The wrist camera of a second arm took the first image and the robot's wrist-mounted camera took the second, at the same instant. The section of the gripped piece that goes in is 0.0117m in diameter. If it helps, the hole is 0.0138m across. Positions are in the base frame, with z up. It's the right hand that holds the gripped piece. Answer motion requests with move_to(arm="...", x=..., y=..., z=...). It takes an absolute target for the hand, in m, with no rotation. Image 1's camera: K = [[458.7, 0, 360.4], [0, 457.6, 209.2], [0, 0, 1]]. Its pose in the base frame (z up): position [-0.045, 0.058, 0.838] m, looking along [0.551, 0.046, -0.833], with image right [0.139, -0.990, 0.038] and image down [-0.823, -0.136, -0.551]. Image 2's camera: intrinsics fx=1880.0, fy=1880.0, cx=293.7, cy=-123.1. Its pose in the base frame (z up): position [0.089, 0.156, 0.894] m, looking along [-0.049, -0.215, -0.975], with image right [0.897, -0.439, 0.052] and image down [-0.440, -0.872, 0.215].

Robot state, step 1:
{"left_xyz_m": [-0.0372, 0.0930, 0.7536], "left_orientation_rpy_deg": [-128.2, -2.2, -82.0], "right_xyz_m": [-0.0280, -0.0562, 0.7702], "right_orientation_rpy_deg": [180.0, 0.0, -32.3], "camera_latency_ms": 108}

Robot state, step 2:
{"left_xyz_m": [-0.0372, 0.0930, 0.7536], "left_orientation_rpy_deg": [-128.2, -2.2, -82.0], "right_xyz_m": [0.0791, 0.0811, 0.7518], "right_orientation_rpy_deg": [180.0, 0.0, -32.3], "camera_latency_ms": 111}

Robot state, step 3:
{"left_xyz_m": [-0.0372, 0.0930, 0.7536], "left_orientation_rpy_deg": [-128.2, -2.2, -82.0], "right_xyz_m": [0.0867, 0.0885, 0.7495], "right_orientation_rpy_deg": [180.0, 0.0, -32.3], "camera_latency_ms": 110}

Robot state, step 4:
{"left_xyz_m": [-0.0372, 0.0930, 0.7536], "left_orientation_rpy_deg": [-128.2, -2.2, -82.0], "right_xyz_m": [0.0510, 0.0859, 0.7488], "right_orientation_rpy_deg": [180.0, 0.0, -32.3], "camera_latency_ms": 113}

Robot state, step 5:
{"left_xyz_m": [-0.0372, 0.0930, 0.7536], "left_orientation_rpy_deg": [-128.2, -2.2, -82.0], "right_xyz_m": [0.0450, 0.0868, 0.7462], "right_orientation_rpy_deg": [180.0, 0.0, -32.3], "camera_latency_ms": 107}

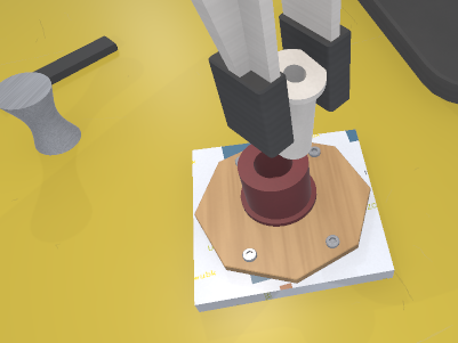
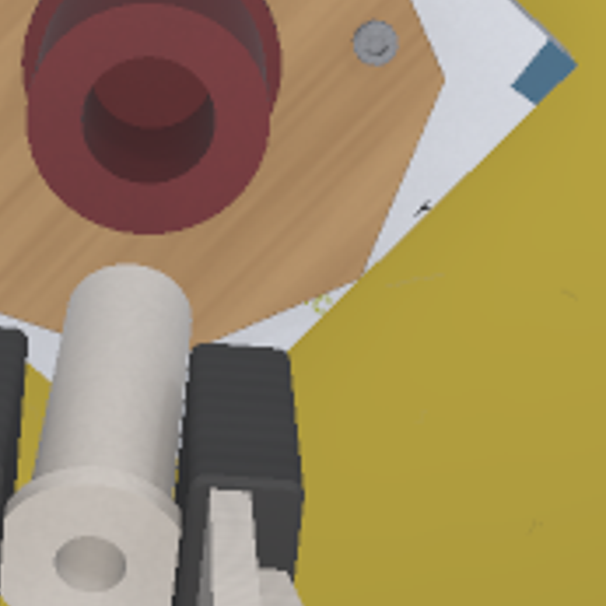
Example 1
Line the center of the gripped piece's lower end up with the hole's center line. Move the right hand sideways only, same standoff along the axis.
move_to(arm="right", x=0.0517, y=0.0971, z=0.7462)

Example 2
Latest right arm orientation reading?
[180.0, 0.0, -32.3]
